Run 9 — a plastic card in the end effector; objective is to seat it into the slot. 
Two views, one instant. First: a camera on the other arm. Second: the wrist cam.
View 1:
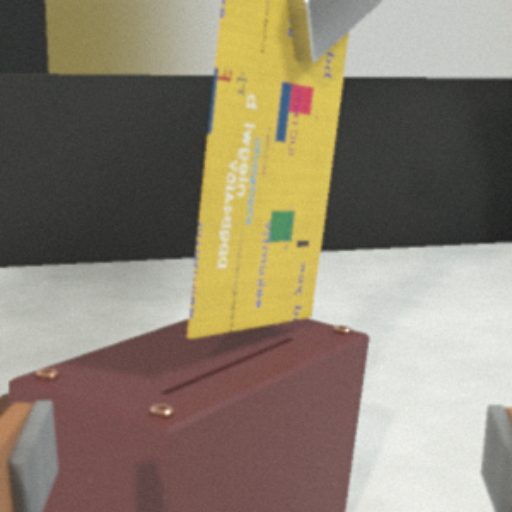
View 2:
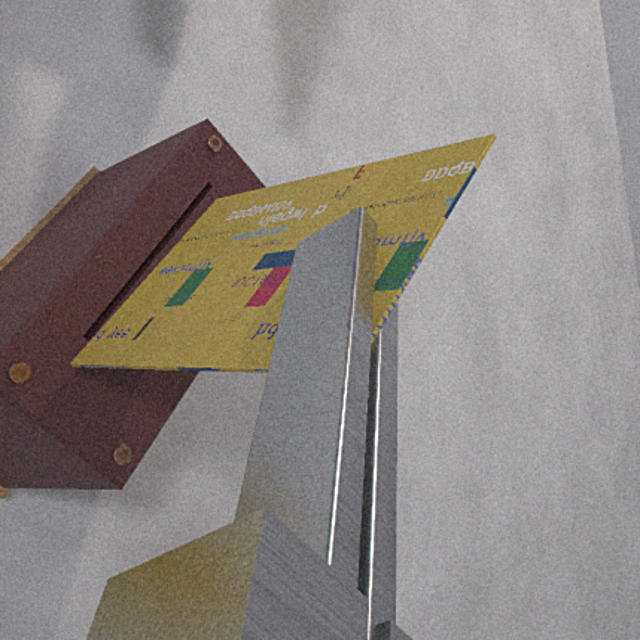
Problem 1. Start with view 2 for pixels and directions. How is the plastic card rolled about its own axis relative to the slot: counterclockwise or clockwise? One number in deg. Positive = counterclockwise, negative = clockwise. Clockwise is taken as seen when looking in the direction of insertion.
-1
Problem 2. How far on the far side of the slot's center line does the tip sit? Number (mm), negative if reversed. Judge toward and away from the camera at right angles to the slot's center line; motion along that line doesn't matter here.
-7
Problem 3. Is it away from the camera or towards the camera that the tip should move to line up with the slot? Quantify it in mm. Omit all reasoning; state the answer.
away, 7 mm
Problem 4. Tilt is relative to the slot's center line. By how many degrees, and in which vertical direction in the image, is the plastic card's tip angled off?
5° up
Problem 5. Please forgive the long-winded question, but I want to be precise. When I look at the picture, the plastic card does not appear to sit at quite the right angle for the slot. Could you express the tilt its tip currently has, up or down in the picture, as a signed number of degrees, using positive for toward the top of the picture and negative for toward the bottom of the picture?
+5°
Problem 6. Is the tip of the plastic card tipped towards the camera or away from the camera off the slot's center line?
away
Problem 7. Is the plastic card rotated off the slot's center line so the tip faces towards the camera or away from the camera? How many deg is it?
away, 4°
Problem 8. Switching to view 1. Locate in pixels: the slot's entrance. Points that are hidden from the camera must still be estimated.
[233, 363]
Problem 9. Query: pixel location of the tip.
[255, 327]
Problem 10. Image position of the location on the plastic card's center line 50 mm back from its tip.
[281, 105]
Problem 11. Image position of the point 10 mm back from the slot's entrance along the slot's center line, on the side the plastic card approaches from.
[237, 321]
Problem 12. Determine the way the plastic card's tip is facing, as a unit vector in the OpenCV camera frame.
[-0.12, 0.96, 0.25]
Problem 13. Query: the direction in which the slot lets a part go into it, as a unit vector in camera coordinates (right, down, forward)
[-0.10, 0.93, 0.36]
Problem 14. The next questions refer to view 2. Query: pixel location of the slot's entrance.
[154, 254]
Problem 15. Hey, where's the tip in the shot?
[150, 275]
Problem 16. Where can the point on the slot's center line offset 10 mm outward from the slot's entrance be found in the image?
[177, 246]
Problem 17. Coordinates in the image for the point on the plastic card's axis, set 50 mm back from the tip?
[287, 257]
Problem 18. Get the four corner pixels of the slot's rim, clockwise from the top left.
[207, 182], [212, 187], [90, 339], [84, 334]
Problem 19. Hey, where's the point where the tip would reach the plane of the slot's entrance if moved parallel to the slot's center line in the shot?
[134, 280]
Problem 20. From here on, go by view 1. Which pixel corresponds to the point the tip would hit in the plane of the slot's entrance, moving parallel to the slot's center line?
[252, 354]
